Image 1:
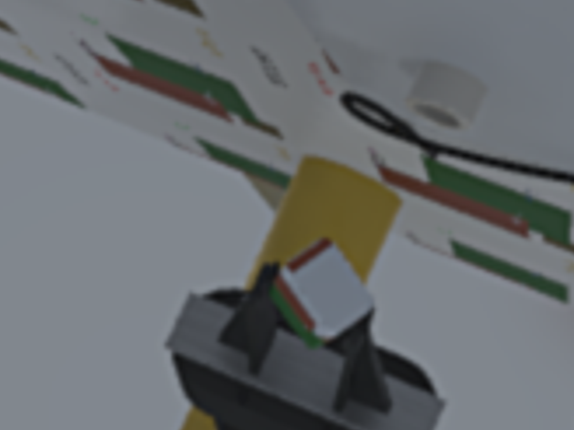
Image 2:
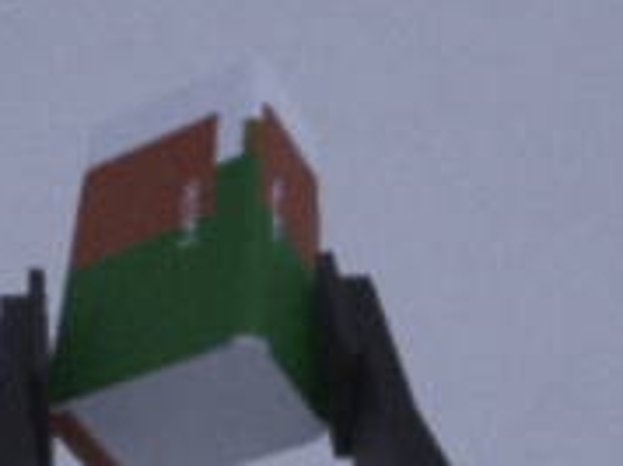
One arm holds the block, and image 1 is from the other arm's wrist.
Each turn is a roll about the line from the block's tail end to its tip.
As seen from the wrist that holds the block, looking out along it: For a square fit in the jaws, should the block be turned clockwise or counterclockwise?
Clockwise
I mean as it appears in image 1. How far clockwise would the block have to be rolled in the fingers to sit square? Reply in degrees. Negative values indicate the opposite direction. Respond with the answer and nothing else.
-30.1
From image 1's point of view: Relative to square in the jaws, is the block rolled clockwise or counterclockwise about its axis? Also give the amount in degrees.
30.1° clockwise
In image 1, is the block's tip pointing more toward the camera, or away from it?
Toward
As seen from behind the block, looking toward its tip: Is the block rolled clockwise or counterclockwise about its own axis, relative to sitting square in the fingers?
Counterclockwise
